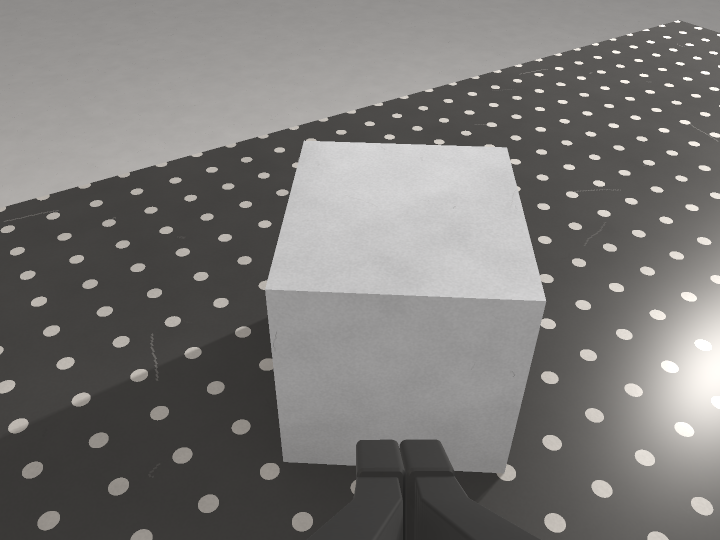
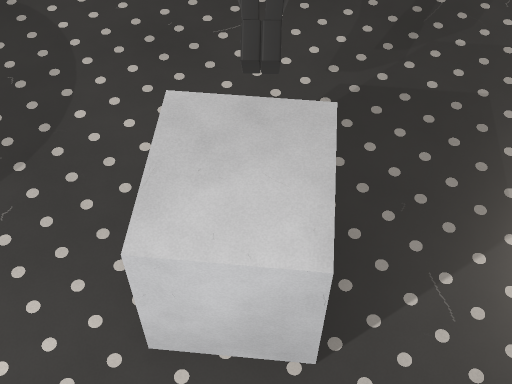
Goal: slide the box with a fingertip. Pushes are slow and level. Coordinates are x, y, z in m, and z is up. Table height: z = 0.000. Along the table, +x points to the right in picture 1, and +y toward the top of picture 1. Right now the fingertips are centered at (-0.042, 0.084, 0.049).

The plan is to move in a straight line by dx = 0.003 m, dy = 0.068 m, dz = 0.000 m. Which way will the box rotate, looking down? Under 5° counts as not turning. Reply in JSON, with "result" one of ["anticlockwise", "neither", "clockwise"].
{"result": "neither"}

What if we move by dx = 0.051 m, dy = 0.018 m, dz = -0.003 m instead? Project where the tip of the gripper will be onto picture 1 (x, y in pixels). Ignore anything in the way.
(613, 437)

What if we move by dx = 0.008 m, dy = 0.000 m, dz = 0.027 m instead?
(448, 414)

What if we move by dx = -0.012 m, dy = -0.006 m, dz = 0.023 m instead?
(338, 455)
